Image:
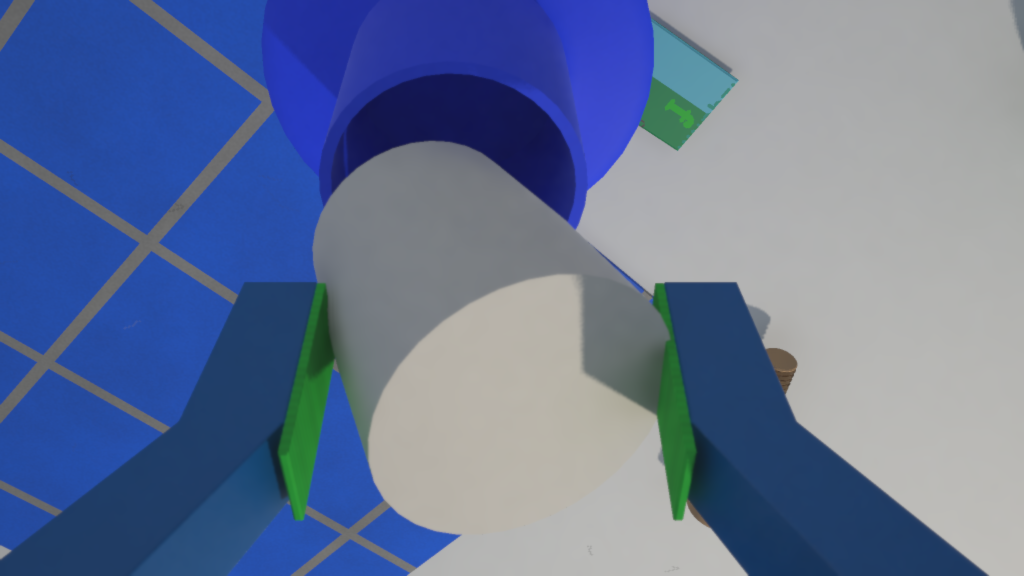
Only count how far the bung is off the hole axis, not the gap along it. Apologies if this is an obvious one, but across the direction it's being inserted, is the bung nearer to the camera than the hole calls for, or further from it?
further

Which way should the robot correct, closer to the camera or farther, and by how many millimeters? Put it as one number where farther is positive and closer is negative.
-4.5 mm

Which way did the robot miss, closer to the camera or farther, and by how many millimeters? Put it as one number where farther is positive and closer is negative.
+4.5 mm

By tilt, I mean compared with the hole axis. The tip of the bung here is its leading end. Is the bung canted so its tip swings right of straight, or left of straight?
Left

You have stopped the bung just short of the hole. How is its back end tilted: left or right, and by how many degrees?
Right, 21°

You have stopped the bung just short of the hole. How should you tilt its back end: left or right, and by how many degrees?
Left, 21°

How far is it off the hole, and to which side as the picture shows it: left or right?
4.0 mm to the left

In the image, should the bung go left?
No

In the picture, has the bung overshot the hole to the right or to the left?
It has overshot to the left.
